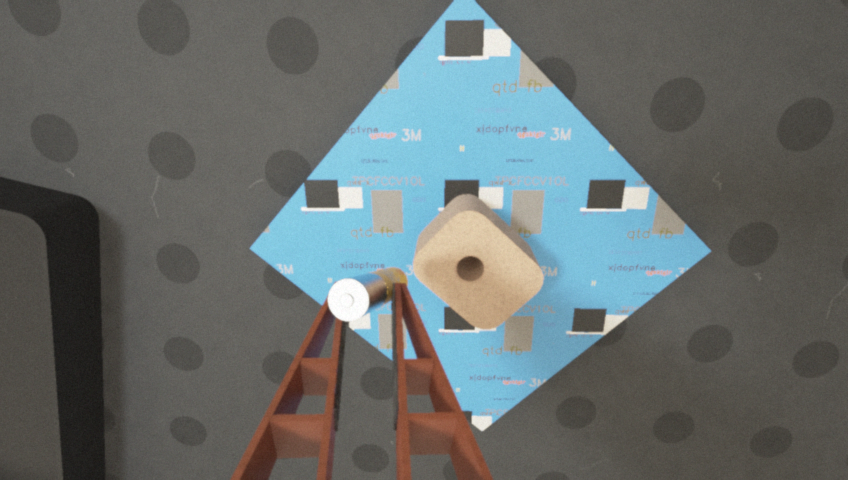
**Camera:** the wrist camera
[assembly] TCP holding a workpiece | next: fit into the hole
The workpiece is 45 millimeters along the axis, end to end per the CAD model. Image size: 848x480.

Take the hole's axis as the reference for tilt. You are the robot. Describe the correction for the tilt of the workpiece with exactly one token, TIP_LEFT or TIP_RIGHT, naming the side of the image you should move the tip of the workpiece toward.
TIP_LEFT

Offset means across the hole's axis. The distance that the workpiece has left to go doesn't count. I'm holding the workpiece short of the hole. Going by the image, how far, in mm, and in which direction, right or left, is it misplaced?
27.8 mm, left

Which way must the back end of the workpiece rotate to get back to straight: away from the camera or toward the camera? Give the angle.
Away from the camera, 19°

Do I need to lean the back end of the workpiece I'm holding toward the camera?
No.

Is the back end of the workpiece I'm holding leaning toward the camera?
Yes.

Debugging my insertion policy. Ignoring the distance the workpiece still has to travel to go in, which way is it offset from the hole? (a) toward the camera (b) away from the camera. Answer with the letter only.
a

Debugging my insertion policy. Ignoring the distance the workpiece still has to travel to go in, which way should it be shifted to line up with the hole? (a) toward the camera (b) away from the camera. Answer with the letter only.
b
